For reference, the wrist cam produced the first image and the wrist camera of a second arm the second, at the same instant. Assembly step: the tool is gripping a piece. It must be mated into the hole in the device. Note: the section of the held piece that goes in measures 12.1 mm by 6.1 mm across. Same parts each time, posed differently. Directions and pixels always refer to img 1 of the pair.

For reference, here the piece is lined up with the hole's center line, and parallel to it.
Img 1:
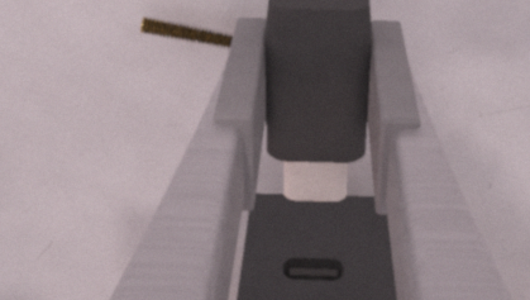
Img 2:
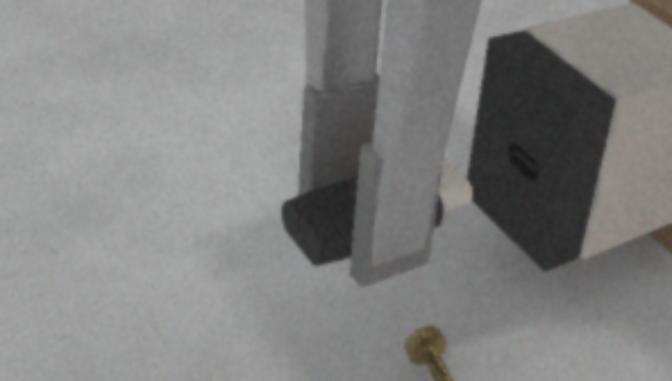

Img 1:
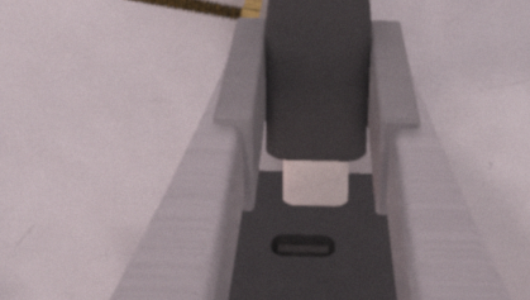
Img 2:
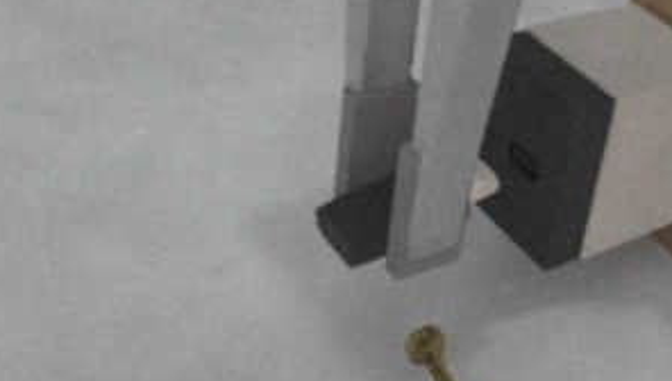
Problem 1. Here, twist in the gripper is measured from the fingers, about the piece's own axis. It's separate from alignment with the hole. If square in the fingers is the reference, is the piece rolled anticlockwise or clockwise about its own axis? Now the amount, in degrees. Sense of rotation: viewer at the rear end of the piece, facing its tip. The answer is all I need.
0.0 degrees

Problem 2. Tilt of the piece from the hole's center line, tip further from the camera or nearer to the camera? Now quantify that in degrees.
7.1 degrees nearer

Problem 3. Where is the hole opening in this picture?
(303, 245)

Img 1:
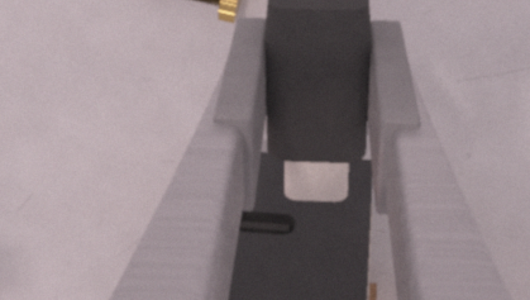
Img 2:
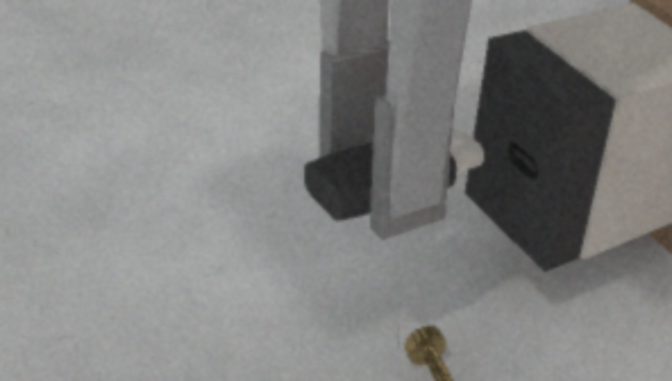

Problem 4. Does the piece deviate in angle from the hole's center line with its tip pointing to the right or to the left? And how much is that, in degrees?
0.4 degrees right

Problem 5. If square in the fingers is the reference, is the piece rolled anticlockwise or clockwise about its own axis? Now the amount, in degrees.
1.3 degrees clockwise

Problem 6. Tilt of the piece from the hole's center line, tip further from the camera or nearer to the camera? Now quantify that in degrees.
0.1 degrees nearer

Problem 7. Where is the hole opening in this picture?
(264, 222)
